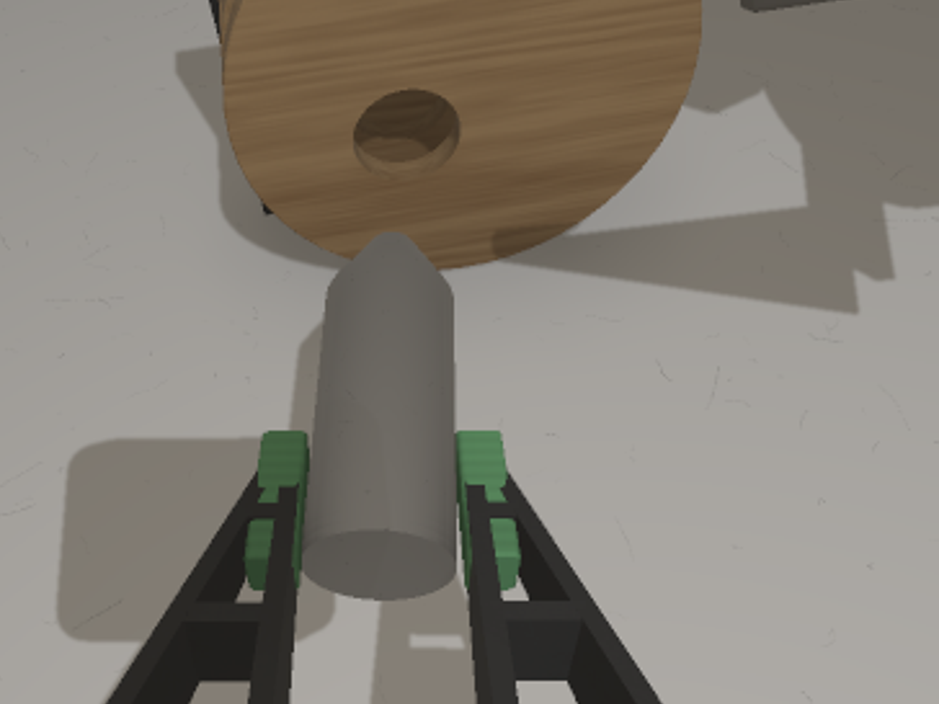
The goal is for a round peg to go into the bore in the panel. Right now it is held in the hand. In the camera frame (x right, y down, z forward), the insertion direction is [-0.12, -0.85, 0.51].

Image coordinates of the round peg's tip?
[392, 249]
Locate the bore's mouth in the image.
[406, 137]
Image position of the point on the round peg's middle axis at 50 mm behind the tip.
[383, 451]
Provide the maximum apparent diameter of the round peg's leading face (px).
46 px
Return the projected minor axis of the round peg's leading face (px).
34 px
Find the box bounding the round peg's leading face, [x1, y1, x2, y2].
[369, 231, 414, 266]
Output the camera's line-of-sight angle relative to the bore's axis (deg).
39°
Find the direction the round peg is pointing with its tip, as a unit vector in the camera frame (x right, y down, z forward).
[0.04, -0.84, 0.54]
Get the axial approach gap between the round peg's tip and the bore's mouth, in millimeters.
39.3 mm
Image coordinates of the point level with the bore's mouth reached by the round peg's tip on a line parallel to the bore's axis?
[370, 124]
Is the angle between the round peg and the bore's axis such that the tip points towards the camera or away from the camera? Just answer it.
Away
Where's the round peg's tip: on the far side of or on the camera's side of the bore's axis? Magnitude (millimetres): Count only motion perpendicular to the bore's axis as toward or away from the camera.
Camera's side, 5.8 mm
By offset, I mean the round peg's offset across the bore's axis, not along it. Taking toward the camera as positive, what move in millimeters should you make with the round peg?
-5.8 mm
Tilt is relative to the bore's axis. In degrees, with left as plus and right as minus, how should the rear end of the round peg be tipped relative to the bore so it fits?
-9°
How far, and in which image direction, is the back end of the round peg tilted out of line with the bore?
9° to the left
